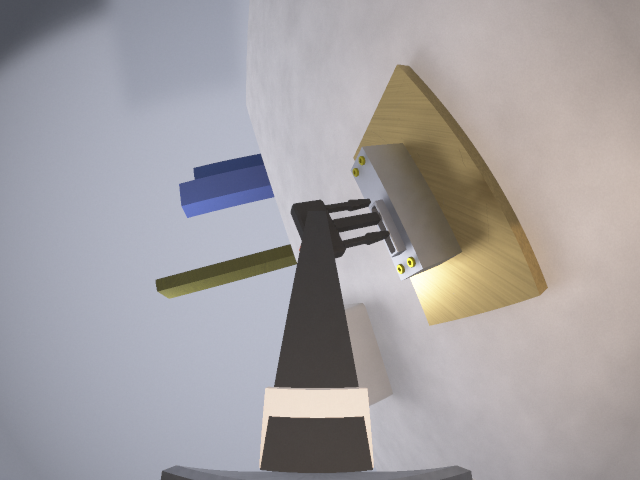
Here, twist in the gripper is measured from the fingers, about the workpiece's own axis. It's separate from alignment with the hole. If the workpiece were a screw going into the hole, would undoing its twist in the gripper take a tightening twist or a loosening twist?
It would take a loosening twist of 20 degrees.
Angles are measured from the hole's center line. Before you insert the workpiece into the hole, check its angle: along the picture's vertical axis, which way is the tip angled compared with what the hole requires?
Down
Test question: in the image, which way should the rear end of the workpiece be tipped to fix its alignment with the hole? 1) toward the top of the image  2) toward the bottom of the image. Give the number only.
2
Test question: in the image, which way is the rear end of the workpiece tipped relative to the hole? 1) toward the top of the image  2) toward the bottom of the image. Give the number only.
1
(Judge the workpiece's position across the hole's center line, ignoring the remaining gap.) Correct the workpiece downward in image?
Yes
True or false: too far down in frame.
False
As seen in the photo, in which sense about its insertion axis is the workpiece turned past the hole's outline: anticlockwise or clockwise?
anticlockwise
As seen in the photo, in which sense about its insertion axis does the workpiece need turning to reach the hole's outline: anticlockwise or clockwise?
clockwise
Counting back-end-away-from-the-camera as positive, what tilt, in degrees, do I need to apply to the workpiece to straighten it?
6 degrees
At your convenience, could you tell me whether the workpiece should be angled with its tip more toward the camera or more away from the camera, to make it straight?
Toward
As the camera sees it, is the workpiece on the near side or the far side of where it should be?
the far side
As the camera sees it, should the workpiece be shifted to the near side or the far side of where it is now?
the near side
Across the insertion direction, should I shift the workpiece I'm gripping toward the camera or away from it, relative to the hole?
I should shift it toward the camera.
